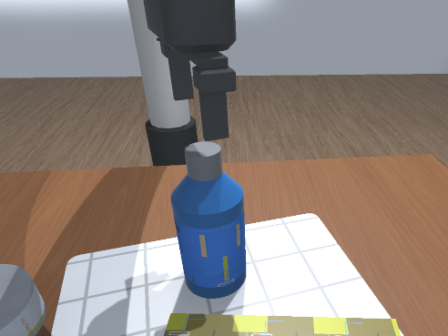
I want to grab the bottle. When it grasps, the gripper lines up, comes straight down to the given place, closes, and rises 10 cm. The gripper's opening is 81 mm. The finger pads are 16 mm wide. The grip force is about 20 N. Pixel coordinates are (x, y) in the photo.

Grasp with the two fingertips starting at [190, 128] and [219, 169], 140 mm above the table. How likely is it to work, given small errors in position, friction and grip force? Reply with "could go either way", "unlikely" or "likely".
could go either way
